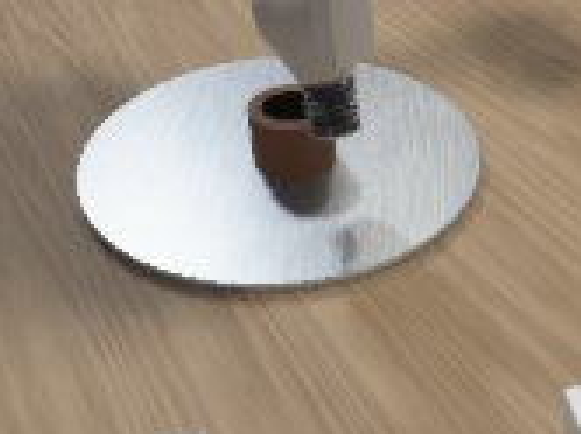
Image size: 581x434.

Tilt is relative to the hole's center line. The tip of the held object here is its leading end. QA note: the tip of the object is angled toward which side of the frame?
Right
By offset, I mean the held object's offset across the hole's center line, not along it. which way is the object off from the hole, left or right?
right
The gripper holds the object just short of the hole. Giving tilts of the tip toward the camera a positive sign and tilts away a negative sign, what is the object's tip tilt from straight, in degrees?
+17.9°
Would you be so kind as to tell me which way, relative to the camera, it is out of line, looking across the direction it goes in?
Toward the camera
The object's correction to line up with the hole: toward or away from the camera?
Away
